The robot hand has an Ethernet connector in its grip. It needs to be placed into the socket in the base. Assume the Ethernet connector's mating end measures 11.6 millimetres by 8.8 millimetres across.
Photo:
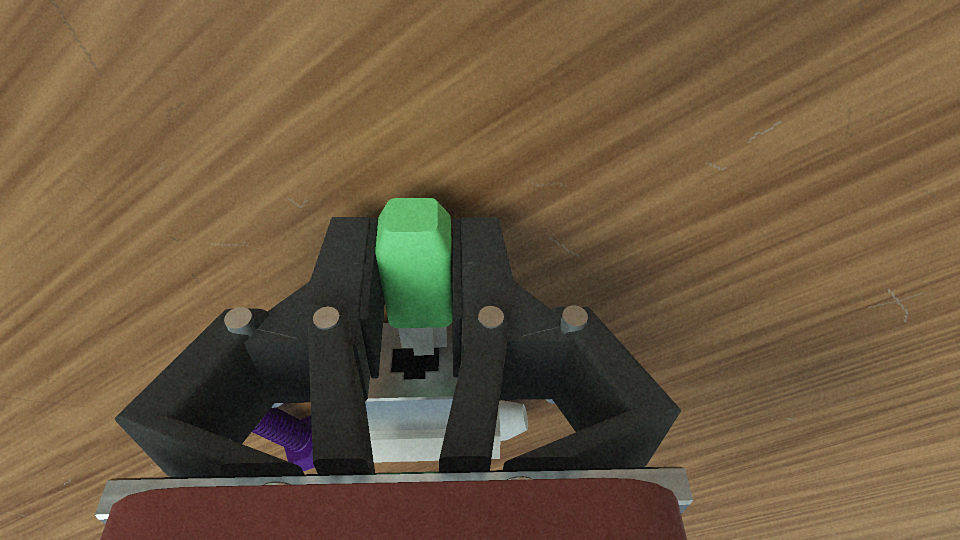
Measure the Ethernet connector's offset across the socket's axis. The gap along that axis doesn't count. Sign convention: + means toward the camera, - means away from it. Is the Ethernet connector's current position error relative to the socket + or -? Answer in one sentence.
The error is -.

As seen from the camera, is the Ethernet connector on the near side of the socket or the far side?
far

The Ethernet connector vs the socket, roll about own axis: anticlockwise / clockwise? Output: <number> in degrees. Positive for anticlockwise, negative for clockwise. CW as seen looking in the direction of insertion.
1

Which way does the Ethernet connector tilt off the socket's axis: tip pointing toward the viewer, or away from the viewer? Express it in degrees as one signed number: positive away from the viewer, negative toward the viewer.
5

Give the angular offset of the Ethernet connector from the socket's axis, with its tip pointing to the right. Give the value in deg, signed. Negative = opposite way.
-1

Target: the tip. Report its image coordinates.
(424, 336)

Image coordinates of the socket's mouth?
(415, 359)

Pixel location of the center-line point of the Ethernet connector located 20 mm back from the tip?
(420, 293)

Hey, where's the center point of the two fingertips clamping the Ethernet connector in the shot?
(417, 252)

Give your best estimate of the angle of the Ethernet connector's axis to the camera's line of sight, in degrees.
30

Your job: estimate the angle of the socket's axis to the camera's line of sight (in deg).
33

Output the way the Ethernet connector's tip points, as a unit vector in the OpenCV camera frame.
[-0.03, 0.61, 0.79]

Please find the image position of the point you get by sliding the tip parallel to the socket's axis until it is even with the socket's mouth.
(425, 343)
